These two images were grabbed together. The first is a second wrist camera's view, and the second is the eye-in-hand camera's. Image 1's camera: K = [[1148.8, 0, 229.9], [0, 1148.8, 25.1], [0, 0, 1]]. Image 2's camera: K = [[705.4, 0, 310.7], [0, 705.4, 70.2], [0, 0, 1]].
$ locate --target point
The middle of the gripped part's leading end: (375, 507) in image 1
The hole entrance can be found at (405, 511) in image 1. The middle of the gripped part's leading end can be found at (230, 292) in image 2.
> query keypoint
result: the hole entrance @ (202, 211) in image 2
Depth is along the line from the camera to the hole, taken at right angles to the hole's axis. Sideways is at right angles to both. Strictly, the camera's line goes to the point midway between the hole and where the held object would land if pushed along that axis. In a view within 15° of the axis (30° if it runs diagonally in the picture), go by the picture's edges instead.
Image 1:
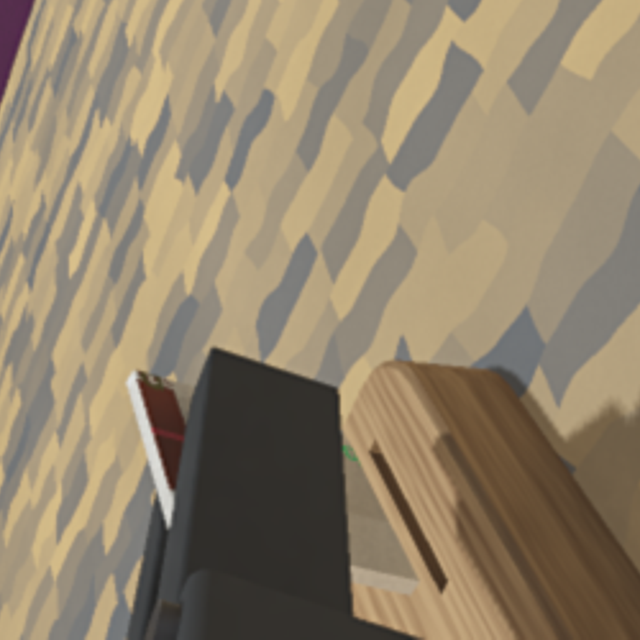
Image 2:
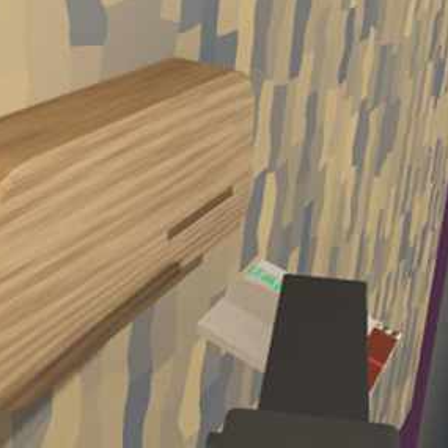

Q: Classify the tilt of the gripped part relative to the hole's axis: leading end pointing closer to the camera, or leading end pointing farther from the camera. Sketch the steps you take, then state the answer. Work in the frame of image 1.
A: If it were straight, the gripped part would be seen about 58° from end-on
It's seen about 51° from end-on
Its back end leans 58 - 51 = 7° closer to the camera, so its leading end points farther from the camera
Final answer: Farther
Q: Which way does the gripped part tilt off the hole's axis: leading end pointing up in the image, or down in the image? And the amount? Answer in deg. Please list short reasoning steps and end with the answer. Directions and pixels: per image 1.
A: Leading end at (375, 507)
30 mm back along its center line: (166, 452)
If it were straight, that would be at (144, 496)
The difference has a component of 44.7 px up in the image
At about 9.69 px/mm, that's 44.7 / 9.69 = 4.6 mm
Its back end leans asin(4.6 / 30) = 9° that way, so its leading end points down in the image
Final answer: Down, 9°
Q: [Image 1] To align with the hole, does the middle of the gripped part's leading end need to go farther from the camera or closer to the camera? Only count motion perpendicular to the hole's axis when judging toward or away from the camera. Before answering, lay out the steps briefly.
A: Image 1: leading end at (375, 507), hole at (405, 511)
Image 2: leading end at (230, 292), hole at (202, 211)
Let g be the gap along the axis, d the offset away from image 1's camera, and s the offset downward in image 1
s ≈ -0.4 mm
In image 1 it looks 3.6 mm out along the axis: 0.84 g + 0.54 d = 3.6
In image 2 it looks 12.9 mm across the axis (down is positive): -0.97 d - 0.22 s = 12.9
Solving: g = 12.8 mm, d = -13.2 mm
Final answer: Farther
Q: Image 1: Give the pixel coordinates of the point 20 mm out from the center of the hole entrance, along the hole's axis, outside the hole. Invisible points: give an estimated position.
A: (273, 505)
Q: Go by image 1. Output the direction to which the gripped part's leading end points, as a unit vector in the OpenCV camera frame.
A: [0.82, 0.38, 0.42]
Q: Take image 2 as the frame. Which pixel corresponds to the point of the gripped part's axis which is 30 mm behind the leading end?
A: (369, 371)
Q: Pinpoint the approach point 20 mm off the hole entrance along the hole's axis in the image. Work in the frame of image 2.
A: (287, 238)
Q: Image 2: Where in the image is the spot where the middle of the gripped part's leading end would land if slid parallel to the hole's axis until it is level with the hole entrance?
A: (175, 272)
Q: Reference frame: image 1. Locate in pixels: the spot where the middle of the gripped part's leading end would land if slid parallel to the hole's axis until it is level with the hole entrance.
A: (463, 511)
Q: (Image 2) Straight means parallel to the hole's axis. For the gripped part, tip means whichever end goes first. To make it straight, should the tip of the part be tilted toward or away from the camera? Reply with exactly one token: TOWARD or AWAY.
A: AWAY
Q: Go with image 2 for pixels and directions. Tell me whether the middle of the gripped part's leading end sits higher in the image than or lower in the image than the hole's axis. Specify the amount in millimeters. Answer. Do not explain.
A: Lower, 13.0 mm
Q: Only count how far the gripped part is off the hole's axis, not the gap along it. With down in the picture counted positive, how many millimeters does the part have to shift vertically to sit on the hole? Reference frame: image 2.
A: -13.0 mm
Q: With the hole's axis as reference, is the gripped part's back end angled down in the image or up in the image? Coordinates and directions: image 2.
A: Down
